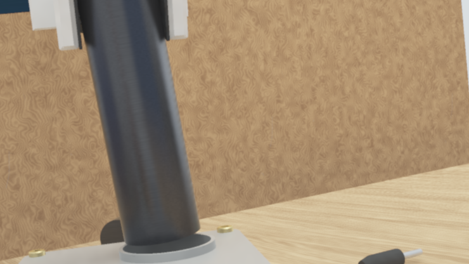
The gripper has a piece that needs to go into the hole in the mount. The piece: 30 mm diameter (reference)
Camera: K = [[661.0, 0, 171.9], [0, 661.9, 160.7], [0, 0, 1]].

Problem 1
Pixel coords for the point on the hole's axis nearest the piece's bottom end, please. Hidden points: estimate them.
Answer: (166, 239)
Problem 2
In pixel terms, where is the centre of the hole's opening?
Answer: (166, 243)
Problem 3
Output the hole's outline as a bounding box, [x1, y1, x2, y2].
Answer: [122, 233, 211, 253]
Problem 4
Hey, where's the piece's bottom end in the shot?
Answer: (162, 234)
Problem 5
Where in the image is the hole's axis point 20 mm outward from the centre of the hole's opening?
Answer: (160, 189)
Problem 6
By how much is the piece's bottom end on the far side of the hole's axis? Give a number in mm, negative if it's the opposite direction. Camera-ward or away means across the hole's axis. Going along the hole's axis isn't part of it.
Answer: 12.4
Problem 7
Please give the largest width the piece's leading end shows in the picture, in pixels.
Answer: 77 px
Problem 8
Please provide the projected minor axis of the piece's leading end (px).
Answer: 17 px
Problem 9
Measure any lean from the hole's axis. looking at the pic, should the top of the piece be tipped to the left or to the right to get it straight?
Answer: right
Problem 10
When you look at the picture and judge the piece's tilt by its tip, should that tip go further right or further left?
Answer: The tip should go further left.
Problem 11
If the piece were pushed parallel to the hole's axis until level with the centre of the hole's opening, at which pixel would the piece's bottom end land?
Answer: (163, 237)
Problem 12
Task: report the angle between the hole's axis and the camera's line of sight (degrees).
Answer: 79°
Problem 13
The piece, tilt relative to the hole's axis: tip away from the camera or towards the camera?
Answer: away
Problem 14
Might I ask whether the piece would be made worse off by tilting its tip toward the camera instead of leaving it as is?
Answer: No
